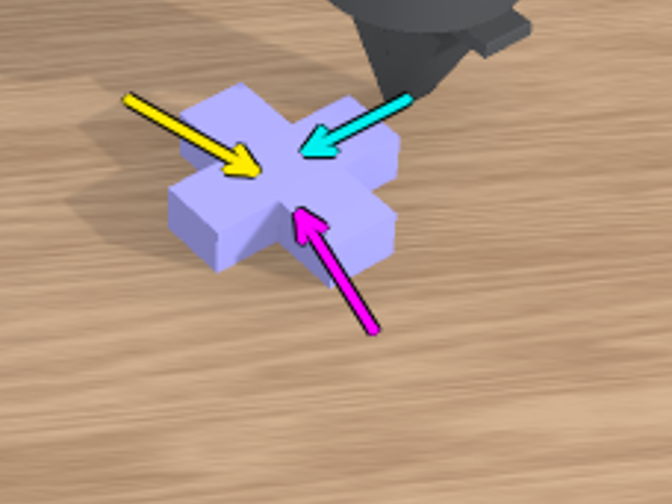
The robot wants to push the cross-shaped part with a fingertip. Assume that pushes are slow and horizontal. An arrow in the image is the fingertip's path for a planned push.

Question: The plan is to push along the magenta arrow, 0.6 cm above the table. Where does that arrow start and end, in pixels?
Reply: From (373, 330) to (299, 214)

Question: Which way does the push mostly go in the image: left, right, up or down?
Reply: up

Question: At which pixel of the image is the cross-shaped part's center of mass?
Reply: (284, 182)

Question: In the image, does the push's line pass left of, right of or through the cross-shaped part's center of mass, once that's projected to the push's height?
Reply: Through it

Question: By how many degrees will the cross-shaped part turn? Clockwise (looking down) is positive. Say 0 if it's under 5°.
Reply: 0
